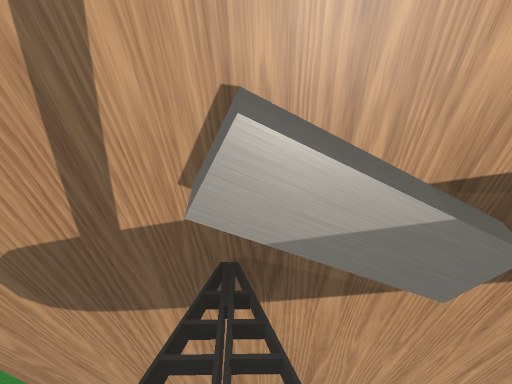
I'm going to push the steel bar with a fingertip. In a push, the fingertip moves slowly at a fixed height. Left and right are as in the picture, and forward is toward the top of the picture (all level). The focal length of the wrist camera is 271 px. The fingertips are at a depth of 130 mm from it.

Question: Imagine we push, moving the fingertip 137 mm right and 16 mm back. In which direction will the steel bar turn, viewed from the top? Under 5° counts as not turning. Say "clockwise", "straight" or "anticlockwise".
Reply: straight

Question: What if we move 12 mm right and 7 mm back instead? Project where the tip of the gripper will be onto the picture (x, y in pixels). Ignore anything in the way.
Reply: (255, 276)

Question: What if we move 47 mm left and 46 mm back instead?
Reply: (155, 314)

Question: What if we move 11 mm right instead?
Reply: (253, 268)
